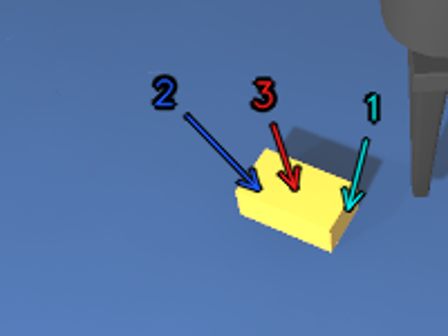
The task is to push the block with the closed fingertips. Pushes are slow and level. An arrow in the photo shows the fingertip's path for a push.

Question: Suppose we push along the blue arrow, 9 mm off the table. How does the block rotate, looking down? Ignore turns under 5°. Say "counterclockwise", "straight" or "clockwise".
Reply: counterclockwise
